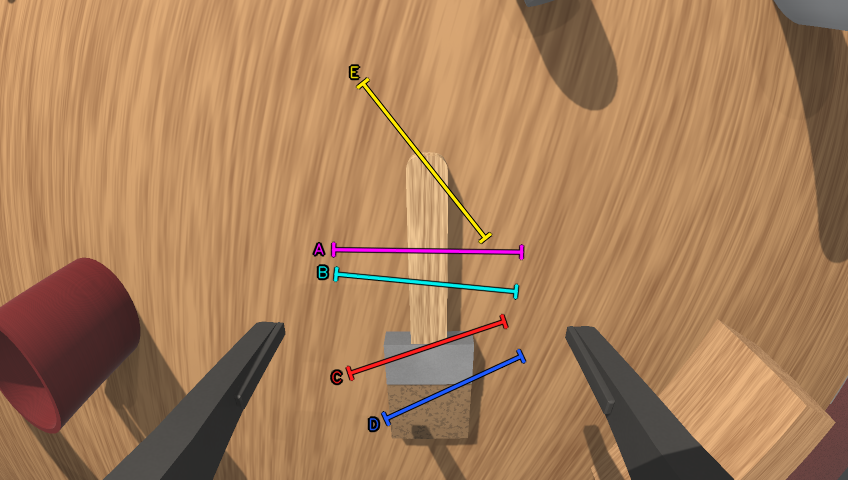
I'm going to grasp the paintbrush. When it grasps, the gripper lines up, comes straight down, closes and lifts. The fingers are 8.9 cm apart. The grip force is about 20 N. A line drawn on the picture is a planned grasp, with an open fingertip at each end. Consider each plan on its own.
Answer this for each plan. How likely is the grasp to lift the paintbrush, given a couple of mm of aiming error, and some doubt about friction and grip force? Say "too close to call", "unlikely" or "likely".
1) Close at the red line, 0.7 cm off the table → likely
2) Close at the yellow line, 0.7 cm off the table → unlikely
